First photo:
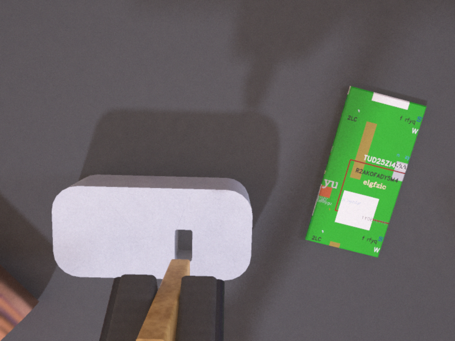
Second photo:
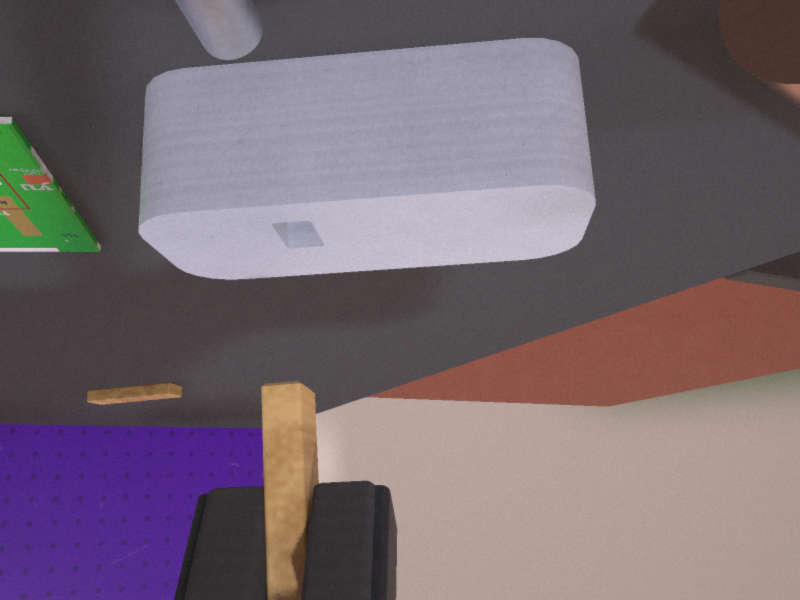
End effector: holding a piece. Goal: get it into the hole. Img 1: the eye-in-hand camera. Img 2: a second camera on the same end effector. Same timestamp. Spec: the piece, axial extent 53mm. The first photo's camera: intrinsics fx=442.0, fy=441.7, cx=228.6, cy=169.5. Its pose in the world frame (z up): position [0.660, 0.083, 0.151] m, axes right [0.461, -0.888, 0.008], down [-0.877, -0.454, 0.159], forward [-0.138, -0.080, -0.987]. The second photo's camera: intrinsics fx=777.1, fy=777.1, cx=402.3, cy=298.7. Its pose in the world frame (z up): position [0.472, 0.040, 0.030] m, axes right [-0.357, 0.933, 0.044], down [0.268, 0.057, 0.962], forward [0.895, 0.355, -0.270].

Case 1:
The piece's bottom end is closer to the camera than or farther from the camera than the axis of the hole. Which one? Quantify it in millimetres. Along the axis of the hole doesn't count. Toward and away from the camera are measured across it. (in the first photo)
1.1 mm farther

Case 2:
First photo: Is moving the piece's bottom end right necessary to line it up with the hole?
no

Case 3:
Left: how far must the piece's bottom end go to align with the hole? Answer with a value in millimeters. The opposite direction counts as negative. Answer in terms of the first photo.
1.9

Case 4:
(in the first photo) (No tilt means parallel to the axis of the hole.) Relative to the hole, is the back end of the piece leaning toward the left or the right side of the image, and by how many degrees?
Toward the left side, 2 degrees

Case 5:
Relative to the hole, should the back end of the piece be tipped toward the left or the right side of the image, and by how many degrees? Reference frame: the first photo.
Toward the right side, 2 degrees

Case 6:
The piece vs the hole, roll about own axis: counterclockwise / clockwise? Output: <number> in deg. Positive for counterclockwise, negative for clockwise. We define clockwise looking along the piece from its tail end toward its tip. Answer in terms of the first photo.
0
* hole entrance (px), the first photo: (183, 245)
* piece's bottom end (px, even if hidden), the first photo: (180, 276)
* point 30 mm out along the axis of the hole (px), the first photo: (175, 275)
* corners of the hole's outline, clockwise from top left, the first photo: (174, 229), (192, 229), (192, 261), (174, 261)
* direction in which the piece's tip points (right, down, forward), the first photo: [0.02, -0.14, 0.99]
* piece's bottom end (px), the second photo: (289, 387)
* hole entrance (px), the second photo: (298, 235)
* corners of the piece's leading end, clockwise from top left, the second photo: (263, 383), (297, 380), (312, 390), (281, 393)
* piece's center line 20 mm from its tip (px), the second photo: (293, 509)
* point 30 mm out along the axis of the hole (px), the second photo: (300, 401)
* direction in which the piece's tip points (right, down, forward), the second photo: [-0.07, -0.96, 0.26]
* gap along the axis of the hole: 27.8 mm
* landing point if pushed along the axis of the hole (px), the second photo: (288, 232)
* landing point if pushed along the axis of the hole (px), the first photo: (187, 249)
